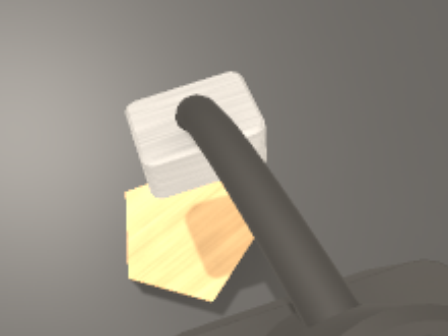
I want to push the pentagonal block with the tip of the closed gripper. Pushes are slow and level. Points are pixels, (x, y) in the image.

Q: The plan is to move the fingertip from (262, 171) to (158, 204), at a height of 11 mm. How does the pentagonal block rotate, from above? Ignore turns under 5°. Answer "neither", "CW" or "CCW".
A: CCW
